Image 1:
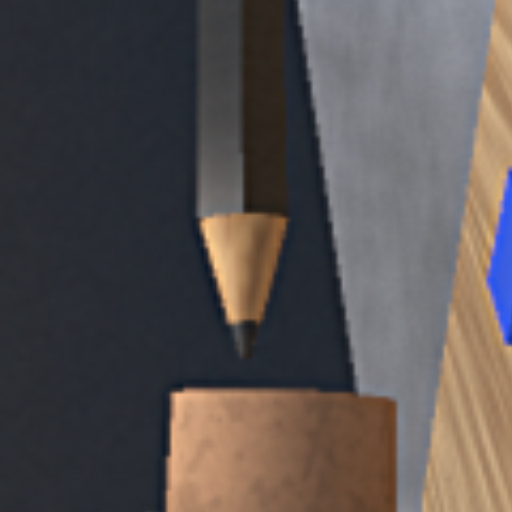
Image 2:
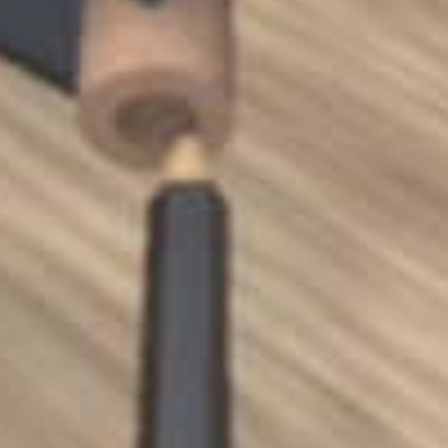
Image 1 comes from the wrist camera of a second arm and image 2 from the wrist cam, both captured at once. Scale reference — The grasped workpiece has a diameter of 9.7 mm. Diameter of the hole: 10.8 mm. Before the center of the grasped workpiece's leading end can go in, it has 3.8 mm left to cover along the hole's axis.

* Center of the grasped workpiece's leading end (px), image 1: (245, 357)
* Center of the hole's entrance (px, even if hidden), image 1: (284, 398)
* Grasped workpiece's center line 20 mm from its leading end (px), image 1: (243, 146)
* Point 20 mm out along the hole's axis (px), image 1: (291, 177)
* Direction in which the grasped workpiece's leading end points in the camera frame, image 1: [0.03, 0.93, -0.36]
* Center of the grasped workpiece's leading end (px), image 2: (190, 125)
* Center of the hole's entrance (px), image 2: (156, 122)
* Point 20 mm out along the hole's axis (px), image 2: (153, 251)
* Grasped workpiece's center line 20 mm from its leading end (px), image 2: (187, 253)
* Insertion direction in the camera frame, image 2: [-0.01, -0.78, 0.63]
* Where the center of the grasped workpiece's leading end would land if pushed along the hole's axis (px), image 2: (190, 102)
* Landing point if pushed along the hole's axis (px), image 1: (243, 400)
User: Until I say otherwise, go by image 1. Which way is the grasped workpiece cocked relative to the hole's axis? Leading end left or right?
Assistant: Right
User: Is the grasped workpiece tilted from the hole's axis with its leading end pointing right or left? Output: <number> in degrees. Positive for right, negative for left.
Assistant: +3
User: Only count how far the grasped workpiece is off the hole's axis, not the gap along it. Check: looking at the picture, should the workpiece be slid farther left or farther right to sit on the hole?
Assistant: Farther right
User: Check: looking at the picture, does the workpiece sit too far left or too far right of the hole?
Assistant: Too far left
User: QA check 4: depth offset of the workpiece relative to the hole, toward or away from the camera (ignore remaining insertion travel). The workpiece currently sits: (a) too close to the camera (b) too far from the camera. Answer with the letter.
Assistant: b
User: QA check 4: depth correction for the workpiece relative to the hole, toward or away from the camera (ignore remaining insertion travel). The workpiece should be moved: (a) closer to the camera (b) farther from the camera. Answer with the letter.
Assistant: a
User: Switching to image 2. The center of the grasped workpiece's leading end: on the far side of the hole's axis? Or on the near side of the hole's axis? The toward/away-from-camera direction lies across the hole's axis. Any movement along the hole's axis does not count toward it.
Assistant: Near side
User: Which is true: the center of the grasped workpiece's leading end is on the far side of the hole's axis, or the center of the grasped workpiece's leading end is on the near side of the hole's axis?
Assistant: Near side
